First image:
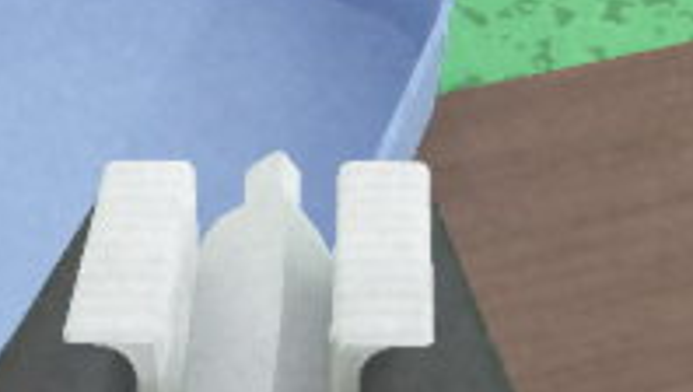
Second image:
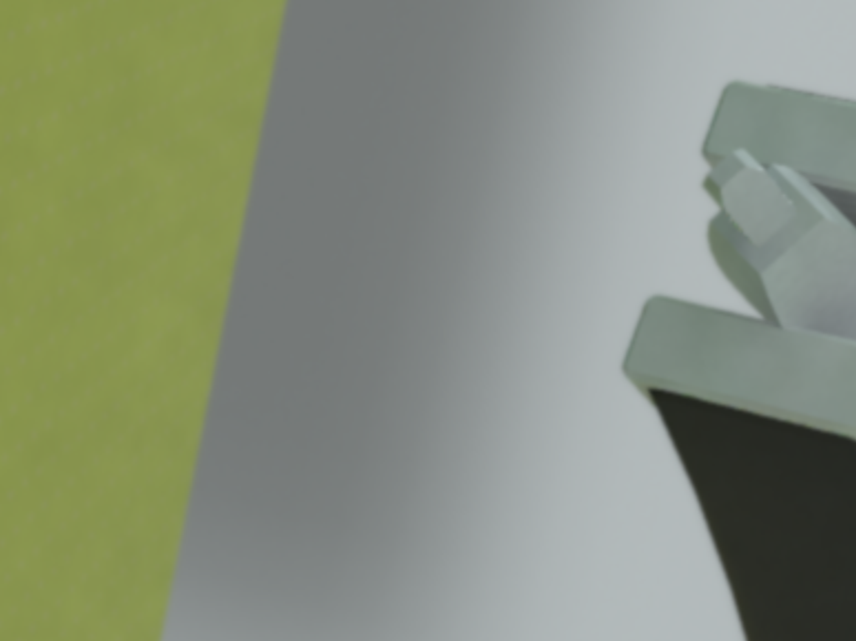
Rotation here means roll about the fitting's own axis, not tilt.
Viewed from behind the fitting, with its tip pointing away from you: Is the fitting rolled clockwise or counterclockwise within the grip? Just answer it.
Counterclockwise
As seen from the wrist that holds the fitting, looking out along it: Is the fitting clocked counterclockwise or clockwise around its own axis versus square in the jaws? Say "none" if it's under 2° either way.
Counterclockwise
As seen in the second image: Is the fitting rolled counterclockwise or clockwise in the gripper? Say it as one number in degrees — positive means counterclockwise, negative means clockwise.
-31
